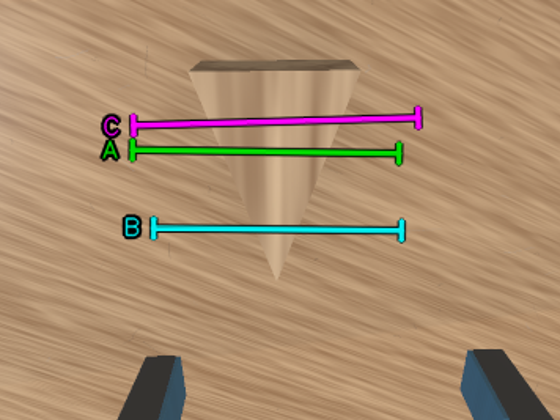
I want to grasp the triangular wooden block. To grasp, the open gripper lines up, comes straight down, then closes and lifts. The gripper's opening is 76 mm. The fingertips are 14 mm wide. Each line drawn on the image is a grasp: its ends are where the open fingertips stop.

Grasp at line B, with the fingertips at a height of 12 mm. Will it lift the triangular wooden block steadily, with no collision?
Yes
